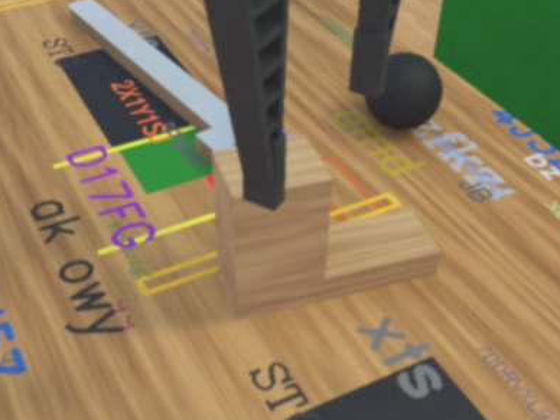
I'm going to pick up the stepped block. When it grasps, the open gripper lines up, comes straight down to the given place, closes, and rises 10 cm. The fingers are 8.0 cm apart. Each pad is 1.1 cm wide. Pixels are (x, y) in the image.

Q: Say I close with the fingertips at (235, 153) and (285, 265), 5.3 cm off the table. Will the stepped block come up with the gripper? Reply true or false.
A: true
